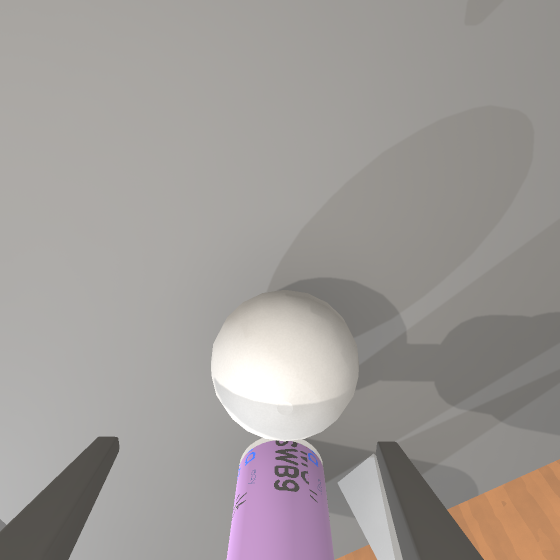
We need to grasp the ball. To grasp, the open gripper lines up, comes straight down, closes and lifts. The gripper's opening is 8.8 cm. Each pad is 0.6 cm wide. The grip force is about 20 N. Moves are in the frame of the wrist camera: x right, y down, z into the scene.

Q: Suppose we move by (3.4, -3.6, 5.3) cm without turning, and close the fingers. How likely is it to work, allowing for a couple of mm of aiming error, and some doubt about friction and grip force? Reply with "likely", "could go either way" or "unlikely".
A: unlikely

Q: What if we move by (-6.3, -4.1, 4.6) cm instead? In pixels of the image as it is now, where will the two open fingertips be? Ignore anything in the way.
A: (18, 313) and (213, 316)

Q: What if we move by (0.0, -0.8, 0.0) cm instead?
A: (117, 419) and (375, 423)
